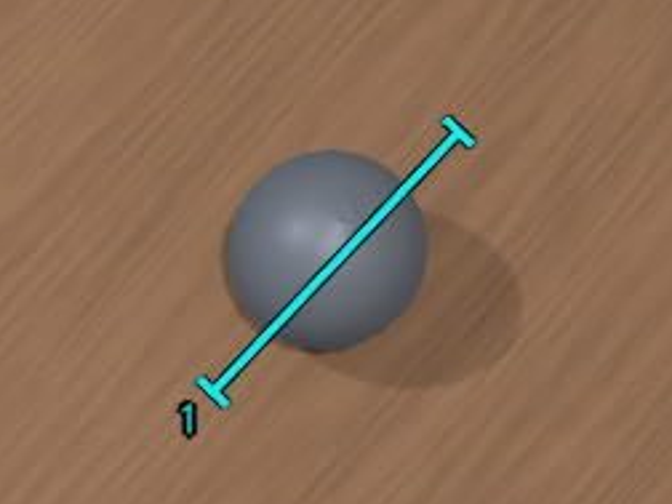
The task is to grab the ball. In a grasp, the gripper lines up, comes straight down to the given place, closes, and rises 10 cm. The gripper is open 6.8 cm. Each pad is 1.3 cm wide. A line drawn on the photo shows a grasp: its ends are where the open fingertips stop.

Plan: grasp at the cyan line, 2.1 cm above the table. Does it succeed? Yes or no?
Yes
